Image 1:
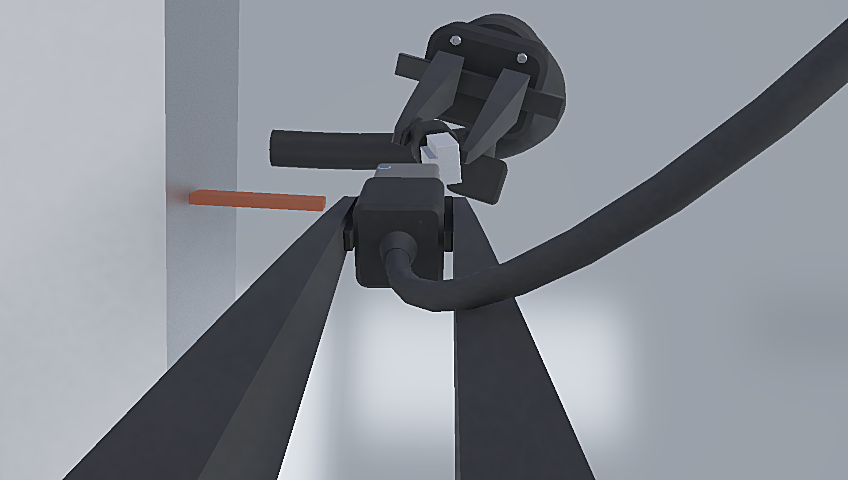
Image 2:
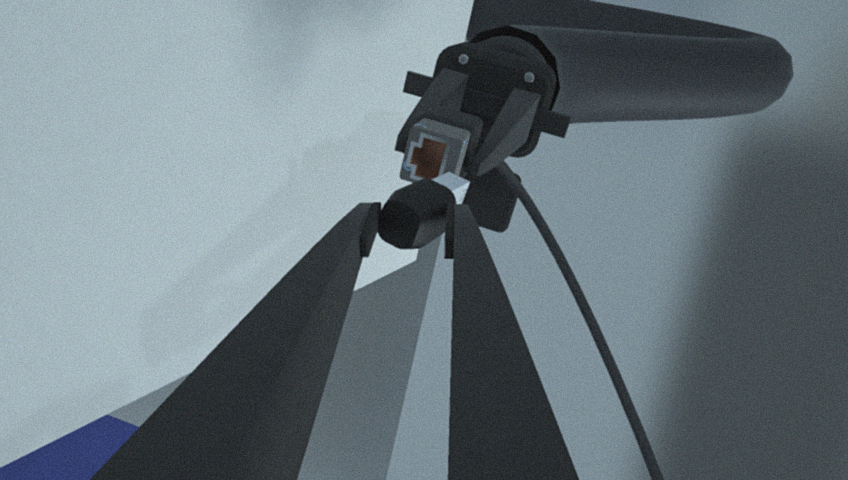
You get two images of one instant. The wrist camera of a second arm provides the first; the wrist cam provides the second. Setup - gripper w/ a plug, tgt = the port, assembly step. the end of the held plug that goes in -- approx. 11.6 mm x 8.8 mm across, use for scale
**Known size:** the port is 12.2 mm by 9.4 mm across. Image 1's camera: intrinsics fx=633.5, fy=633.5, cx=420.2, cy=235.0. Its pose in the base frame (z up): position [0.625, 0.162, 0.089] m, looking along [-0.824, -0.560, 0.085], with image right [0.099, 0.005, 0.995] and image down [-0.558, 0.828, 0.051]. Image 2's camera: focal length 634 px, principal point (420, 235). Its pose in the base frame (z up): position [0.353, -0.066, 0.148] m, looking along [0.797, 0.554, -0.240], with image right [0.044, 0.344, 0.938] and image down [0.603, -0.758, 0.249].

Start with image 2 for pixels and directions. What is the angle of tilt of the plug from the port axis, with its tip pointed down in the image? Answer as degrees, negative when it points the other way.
+3

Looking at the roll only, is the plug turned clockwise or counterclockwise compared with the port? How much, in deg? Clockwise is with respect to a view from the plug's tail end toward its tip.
clockwise, 5 deg

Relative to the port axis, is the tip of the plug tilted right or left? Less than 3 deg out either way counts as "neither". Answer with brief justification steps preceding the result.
Tip at (452, 195)
30 mm back along its center line: (406, 220)
If it were straight, that would be at (431, 229)
The difference has a component of 25.7 px left
At about 4.13 px/mm, that's 25.7 / 4.13 = 6.2 mm
Its tail end leans asin(6.2 / 30) = 12° that way, so its tip points right
Answer: right

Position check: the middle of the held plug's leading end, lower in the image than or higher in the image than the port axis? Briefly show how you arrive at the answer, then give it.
Tip at (452, 195), port at (430, 160)
Gap along the axis ≈ 14.7 mm
Pushed straight in, it lands at (461, 182)
Its miss has a component of 20.6 px down in the image
Scale that way ≈ 3.25 px/mm
Offset = 20.6 / 3.25 = 6.3 mm
Answer: lower
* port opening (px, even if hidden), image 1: (408, 194)
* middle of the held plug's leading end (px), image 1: (449, 165)
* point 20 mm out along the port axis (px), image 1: (412, 172)
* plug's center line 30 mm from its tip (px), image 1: (429, 140)
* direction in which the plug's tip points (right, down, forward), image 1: [0.17, 0.37, -0.91]
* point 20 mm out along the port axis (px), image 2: (415, 175)
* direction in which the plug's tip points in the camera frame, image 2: [0.41, -0.26, 0.87]
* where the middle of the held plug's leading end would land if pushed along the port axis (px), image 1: (449, 180)
